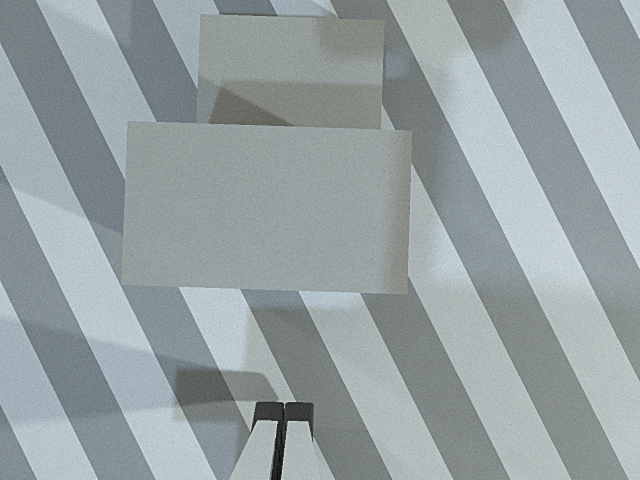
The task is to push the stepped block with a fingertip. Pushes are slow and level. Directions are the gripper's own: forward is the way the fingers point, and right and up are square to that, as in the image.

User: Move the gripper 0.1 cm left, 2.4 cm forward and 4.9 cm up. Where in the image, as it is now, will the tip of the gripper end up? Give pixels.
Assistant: (286, 241)

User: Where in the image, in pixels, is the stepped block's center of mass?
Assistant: (283, 184)

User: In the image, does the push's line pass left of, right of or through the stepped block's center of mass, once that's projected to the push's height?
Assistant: Through it

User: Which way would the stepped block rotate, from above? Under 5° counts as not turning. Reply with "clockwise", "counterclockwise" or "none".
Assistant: none

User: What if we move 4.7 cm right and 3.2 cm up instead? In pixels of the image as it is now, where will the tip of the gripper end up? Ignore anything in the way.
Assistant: (442, 333)
